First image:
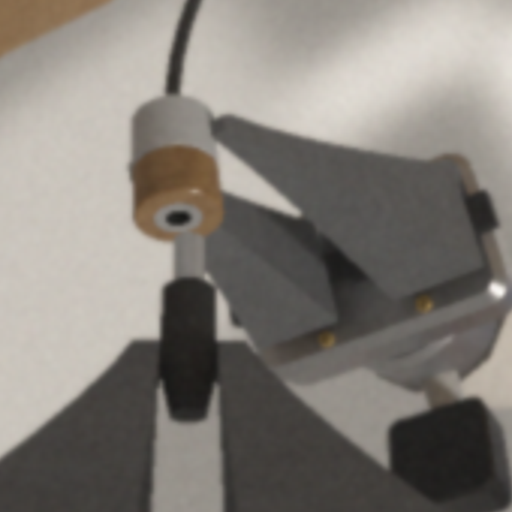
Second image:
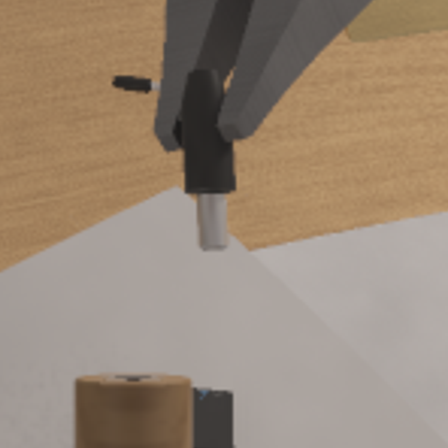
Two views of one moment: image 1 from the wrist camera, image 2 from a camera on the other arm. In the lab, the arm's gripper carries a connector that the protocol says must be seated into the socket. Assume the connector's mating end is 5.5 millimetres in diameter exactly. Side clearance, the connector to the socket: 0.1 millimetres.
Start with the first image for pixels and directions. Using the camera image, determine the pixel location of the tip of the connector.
(189, 237)

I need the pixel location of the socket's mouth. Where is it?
(178, 218)

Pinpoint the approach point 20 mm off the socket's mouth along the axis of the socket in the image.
(183, 299)

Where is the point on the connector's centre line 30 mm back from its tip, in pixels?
(188, 395)

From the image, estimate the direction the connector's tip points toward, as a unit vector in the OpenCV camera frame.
[0.01, -0.86, 0.51]

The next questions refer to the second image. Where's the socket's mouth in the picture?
(133, 378)

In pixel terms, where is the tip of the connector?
(214, 250)

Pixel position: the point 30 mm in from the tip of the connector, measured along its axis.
(204, 91)

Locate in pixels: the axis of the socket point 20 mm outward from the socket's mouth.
(133, 253)

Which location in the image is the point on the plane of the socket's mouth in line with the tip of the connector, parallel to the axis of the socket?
(213, 369)

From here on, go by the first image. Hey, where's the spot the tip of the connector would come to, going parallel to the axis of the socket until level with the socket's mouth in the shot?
(182, 143)

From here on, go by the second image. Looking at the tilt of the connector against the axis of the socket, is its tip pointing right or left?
Right

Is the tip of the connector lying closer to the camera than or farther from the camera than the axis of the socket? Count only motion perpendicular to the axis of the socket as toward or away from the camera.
Farther

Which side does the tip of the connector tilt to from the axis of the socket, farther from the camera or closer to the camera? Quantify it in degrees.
Closer, 2 degrees

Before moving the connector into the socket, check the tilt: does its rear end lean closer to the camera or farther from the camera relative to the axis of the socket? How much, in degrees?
Farther, 2 degrees

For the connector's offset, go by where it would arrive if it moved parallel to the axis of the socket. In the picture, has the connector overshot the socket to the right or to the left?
It has overshot to the right.

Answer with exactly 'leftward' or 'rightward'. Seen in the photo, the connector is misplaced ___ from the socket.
rightward
